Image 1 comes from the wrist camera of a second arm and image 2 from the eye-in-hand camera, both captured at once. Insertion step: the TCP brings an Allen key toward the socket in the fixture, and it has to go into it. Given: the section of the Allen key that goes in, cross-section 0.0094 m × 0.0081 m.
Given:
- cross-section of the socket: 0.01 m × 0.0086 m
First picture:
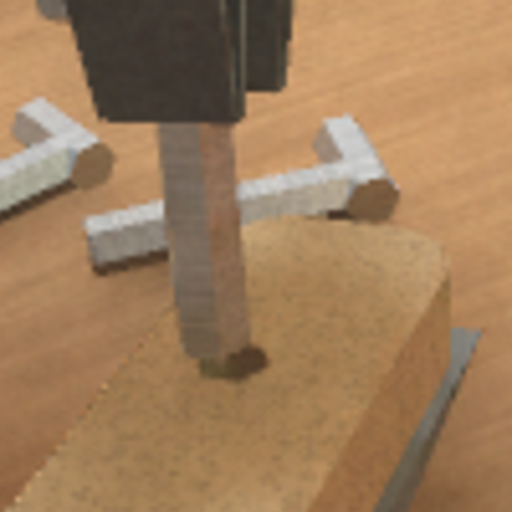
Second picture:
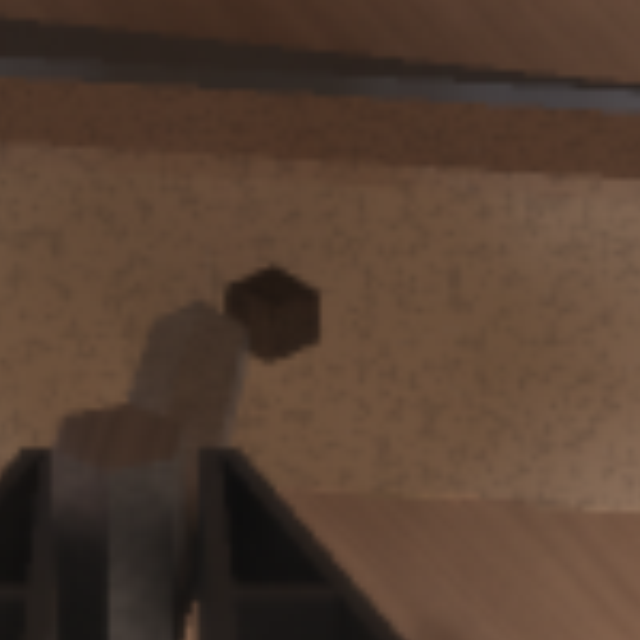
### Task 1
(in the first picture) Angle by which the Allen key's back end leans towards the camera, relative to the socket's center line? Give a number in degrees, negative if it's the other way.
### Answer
1.4
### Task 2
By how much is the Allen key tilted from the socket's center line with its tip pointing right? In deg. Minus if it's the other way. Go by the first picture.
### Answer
1.7
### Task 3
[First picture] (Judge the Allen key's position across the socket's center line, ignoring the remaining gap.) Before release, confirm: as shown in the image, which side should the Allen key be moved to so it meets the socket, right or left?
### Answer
Right
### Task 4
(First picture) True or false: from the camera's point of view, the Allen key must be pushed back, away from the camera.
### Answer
True
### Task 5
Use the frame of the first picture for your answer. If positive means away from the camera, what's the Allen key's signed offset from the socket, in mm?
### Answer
-5.4 mm
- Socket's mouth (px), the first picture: (232, 361)
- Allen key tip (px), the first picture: (215, 343)
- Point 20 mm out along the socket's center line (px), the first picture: (223, 215)
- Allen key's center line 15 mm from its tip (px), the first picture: (203, 232)
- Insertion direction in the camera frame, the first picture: [-0.05, 0.82, 0.57]
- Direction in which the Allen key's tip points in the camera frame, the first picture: [-0.03, 0.81, 0.59]
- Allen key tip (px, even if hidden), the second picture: (200, 345)
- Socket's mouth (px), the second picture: (271, 315)
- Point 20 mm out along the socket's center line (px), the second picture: (255, 427)
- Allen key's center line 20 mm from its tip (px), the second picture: (168, 458)
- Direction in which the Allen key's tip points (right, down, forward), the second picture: [0.15, -0.46, 0.87]
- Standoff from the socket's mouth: 5.9 mm
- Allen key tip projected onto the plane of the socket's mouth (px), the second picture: (205, 314)
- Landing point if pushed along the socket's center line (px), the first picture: (218, 385)
